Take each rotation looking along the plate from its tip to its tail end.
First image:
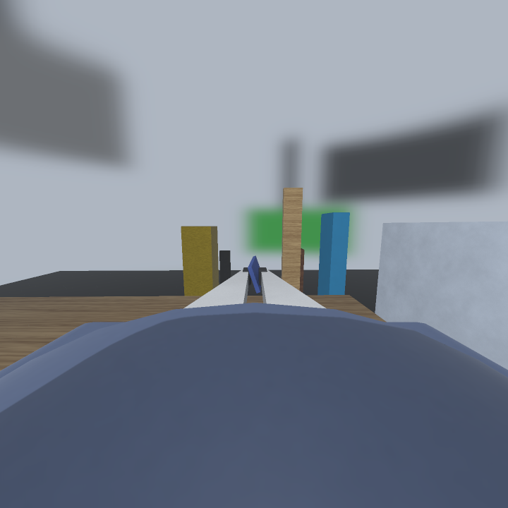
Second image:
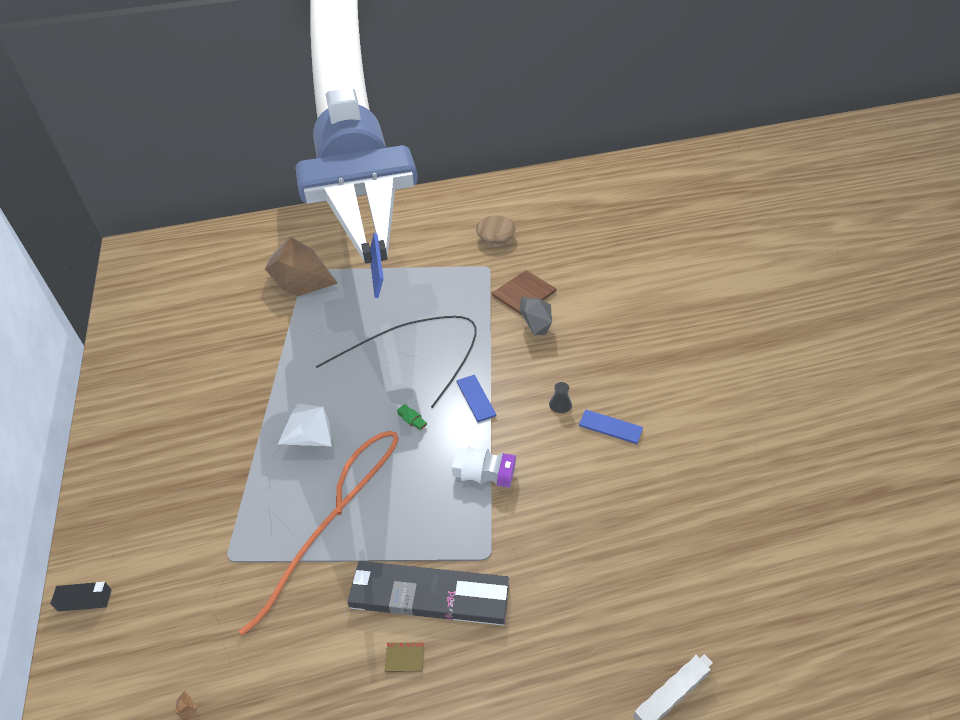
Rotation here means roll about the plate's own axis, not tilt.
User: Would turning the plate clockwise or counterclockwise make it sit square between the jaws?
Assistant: counterclockwise
